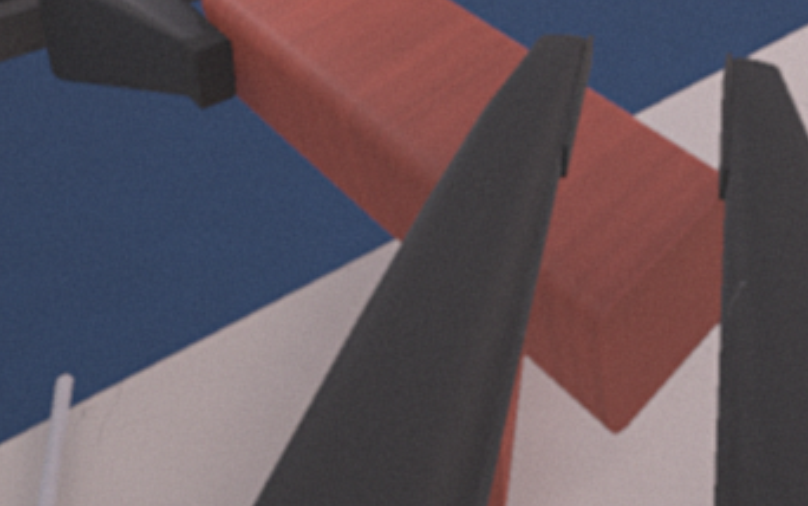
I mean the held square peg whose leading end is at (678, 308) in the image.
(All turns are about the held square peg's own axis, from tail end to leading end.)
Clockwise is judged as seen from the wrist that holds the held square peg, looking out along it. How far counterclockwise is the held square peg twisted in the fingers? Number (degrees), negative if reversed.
-13
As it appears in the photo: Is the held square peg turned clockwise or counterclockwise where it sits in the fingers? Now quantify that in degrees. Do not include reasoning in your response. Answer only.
Counterclockwise, 13 degrees
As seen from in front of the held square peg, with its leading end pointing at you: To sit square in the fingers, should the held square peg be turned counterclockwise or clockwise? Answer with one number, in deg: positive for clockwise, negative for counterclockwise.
13
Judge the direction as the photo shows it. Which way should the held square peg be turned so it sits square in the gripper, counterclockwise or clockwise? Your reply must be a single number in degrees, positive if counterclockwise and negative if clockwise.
-13
